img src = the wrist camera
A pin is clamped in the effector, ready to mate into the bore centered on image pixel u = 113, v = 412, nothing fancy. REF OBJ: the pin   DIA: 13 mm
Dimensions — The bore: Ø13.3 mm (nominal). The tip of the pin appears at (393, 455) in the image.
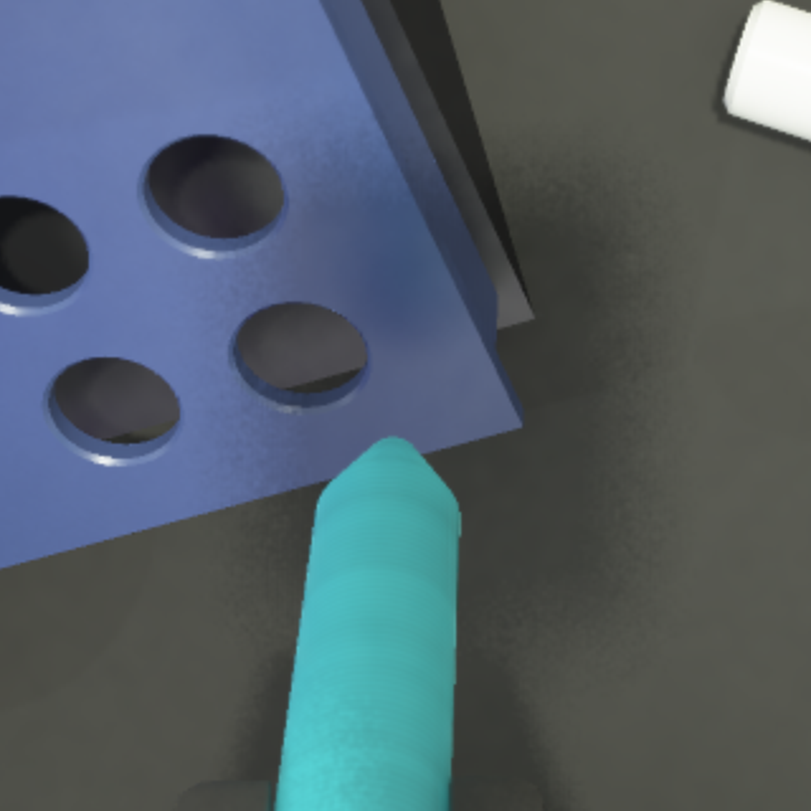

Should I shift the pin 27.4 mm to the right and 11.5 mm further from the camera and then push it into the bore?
Not yet. That move goes the wrong way. Move the pin 27.4 mm to the left and 11.5 mm further from the camera. Then guide it straight in.
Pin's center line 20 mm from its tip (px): (378, 627)
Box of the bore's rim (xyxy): [47, 360, 178, 462]
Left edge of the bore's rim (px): (47, 399)
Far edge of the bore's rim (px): (103, 460)
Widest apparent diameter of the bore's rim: 133 px
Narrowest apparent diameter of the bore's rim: 99 px
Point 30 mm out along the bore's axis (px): (27, 661)
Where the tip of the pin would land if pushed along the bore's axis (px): (402, 381)
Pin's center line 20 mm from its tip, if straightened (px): (370, 630)
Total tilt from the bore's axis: 2°
